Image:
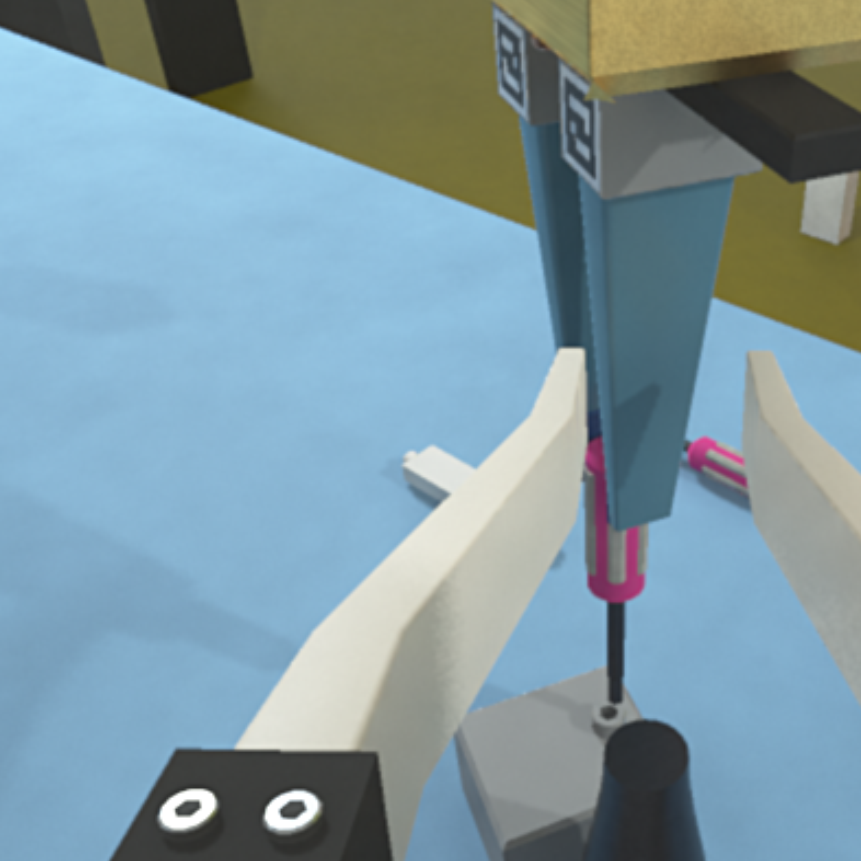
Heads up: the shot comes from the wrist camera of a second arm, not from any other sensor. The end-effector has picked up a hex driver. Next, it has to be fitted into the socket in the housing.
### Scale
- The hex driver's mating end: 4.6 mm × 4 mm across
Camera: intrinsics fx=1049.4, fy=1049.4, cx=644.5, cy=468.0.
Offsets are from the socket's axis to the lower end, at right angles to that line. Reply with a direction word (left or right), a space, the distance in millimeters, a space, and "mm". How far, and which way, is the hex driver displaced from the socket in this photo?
right 1.8 mm

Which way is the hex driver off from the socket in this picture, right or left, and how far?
Right, 1.8 mm

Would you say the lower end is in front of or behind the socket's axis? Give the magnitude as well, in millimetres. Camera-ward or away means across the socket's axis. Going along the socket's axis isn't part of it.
behind, 0.7 mm

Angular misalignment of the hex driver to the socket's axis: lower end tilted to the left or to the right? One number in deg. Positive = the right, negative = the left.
0

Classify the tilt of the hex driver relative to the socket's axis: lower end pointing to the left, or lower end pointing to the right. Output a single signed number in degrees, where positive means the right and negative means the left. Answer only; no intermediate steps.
0

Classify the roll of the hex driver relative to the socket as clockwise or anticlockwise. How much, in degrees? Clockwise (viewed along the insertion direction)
Unclear from this view: somewhere between 26 degrees clockwise and 11 degrees anticlockwise. A closer look or another angle would help.

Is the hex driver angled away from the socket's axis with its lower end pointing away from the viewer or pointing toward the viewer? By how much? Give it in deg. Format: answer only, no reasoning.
0 degrees

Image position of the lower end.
(615, 699)

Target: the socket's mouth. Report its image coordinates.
(608, 712)

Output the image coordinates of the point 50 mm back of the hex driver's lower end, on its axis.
(616, 562)

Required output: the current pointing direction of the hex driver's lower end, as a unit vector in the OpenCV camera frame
[-0.02, 0.78, 0.63]

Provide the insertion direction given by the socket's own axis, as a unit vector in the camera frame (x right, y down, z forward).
[-0.01, 0.78, 0.63]

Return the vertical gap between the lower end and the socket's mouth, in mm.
4.8 mm

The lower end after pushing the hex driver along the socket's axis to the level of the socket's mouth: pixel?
(615, 710)
